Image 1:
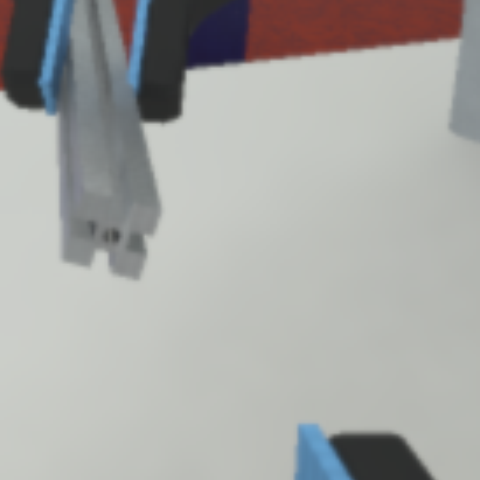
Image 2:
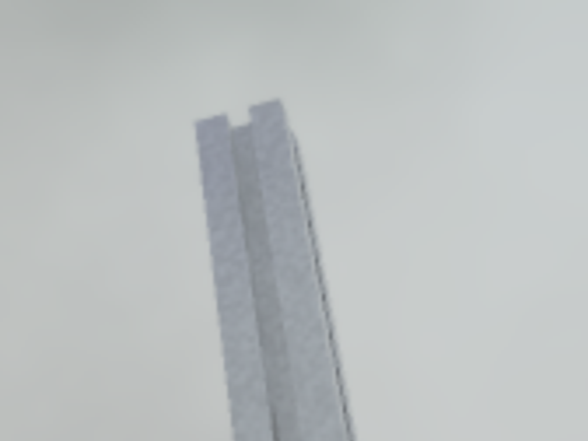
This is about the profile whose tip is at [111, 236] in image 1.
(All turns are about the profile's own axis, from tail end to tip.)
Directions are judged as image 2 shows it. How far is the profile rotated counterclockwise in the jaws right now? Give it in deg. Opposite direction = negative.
+12
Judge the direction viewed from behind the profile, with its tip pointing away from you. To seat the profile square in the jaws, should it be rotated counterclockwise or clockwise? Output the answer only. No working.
clockwise
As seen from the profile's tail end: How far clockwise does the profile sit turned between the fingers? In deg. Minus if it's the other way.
-12
